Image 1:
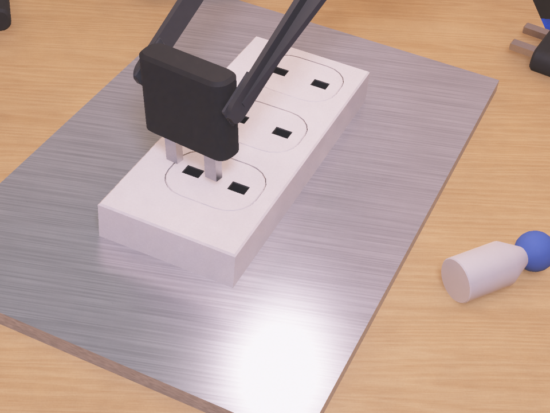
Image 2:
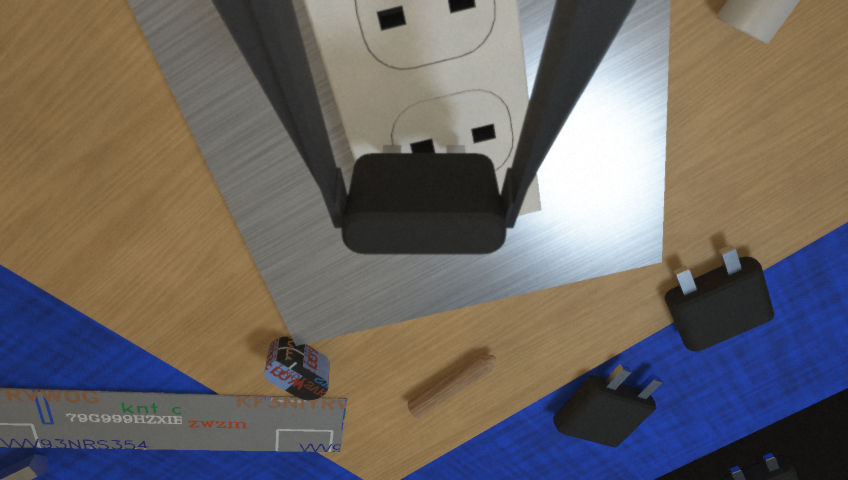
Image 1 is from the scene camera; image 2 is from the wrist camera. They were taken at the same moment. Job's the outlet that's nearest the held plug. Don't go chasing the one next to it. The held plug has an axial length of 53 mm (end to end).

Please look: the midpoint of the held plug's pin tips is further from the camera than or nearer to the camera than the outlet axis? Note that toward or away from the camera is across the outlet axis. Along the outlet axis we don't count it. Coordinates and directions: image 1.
Further
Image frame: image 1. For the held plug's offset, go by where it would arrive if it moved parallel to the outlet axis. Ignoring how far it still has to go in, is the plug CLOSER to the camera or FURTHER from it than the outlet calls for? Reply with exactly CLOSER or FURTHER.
FURTHER
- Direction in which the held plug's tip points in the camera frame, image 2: [0.00, -0.58, 0.82]
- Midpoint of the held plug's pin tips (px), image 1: (194, 169)
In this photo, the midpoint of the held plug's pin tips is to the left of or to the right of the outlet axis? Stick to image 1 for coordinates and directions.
Left
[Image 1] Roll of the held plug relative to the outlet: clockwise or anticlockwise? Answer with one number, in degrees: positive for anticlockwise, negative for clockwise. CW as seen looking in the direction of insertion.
-12
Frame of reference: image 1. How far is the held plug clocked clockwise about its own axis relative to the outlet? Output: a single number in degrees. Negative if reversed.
+12
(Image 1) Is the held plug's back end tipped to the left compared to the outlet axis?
Yes
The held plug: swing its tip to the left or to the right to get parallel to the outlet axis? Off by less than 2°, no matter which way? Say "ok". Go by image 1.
Left
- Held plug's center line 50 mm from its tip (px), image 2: (423, 230)
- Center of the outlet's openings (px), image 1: (215, 179)
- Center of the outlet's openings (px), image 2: (453, 141)
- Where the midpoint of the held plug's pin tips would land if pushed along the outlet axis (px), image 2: (423, 147)
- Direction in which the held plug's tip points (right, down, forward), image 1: [0.01, 0.78, 0.62]
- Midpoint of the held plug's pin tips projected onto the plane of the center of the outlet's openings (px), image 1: (194, 171)
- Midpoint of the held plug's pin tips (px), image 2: (423, 149)
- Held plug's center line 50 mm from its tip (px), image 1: (187, 68)
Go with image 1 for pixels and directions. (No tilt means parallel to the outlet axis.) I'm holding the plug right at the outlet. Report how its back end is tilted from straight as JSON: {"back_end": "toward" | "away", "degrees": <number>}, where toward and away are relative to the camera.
{"back_end": "away", "degrees": 3}
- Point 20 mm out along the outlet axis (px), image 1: (217, 143)
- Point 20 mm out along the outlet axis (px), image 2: (461, 167)
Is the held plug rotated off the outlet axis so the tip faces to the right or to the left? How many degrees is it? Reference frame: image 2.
Right, 6°
